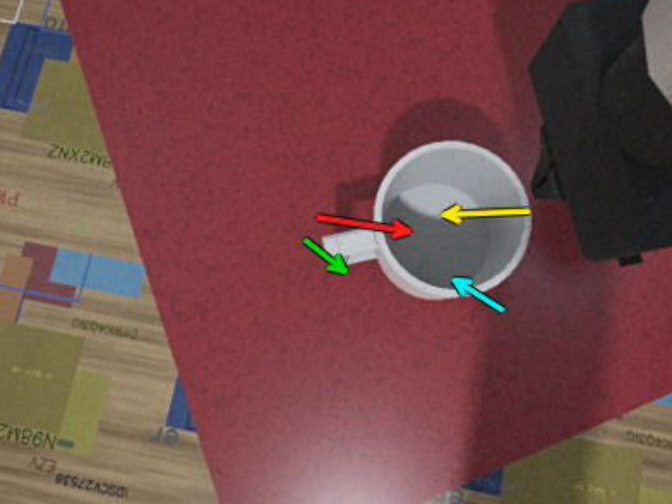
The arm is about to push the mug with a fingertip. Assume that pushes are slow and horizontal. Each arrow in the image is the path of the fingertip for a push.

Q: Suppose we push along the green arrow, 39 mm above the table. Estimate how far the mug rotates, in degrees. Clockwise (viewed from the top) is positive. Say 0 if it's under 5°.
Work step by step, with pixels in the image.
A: The push goes from [306, 240] to [344, 270].
In the image, it goes mostly right.
The center of mass is at [430, 232].
The push's line passes below the center of mass.
Pushing right, below the center of mass, turns it counterclockwise.
Answer: -19
